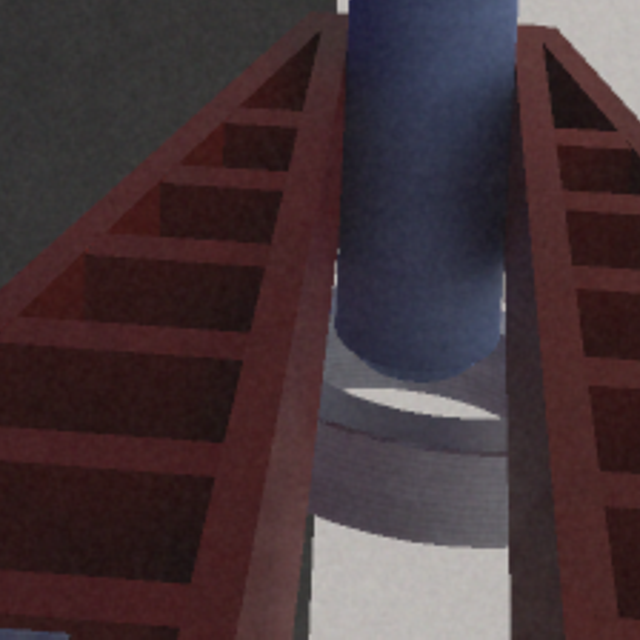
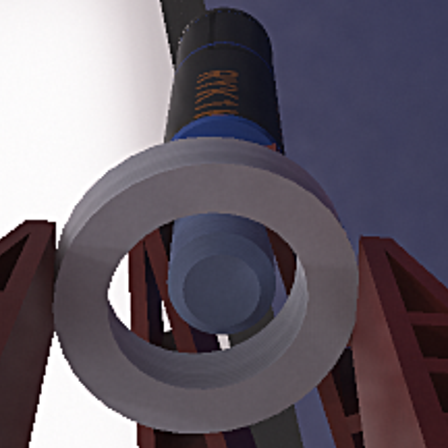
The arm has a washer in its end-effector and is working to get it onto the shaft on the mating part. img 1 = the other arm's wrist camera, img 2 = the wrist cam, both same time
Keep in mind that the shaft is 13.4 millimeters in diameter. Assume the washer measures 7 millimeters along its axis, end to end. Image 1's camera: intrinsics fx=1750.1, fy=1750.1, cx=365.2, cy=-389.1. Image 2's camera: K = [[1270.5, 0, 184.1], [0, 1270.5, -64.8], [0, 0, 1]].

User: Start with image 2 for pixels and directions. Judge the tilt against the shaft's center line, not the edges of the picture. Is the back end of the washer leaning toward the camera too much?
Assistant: No

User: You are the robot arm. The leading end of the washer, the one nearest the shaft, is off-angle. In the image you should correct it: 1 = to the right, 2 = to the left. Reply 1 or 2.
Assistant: 1

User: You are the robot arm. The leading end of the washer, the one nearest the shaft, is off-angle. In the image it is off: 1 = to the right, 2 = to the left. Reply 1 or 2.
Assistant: 2

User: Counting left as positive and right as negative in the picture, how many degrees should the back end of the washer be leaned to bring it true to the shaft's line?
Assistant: 8°

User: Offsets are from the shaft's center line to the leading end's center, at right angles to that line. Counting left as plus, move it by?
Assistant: -2.5 mm

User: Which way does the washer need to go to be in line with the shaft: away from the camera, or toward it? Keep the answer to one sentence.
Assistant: It needs to go away from the camera.
